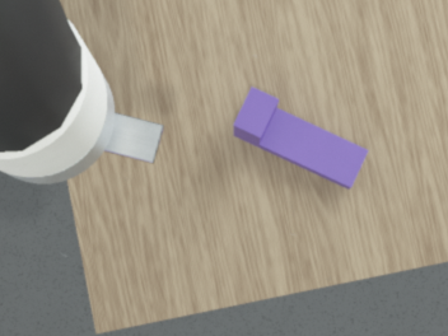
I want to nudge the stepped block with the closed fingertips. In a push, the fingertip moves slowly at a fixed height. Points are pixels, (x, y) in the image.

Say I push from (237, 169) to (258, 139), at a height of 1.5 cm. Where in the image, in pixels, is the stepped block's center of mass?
(285, 134)

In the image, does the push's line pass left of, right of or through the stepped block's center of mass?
Left of it

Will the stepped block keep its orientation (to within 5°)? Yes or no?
No
